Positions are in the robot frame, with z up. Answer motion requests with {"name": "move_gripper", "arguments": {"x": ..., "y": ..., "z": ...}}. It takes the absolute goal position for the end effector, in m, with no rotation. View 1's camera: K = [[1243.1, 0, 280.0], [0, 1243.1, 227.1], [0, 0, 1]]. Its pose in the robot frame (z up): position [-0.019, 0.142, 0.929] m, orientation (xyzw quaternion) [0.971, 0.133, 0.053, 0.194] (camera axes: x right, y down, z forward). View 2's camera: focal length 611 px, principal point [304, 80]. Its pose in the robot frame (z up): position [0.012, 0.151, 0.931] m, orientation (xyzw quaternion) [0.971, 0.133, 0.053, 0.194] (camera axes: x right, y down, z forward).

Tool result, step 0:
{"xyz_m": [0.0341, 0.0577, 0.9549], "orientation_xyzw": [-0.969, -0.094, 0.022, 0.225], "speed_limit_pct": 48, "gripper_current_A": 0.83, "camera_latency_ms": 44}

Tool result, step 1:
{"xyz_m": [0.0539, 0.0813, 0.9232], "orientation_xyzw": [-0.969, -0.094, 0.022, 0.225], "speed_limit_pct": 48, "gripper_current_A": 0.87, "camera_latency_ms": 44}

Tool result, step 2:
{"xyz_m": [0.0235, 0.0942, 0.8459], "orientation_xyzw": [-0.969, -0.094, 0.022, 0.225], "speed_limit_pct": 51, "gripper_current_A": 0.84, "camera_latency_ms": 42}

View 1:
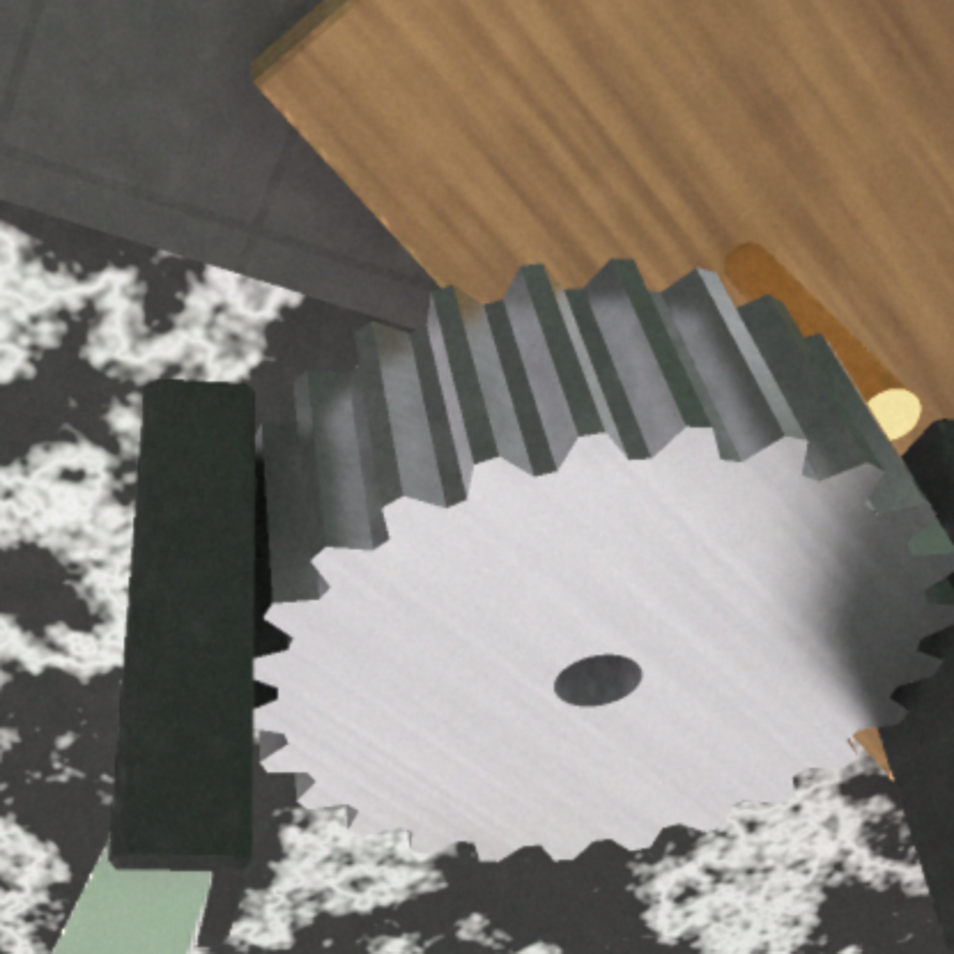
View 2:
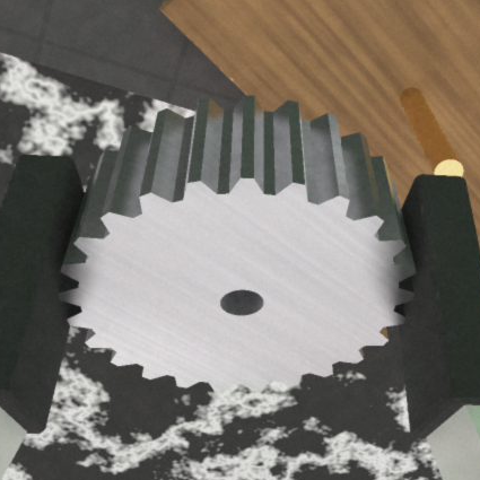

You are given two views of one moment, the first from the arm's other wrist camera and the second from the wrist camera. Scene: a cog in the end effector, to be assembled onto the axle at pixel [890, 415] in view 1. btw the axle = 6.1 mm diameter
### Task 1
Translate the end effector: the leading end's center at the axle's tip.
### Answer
{"name": "move_gripper", "arguments": {"x": 0.0648, "y": 0.1005, "z": 0.8251}}
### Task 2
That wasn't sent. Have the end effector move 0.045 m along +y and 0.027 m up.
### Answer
{"name": "move_gripper", "arguments": {"x": 0.0235, "y": 0.1392, "z": 0.8729}}
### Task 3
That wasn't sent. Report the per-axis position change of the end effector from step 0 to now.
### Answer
[-0.0106, 0.0365, -0.1090]
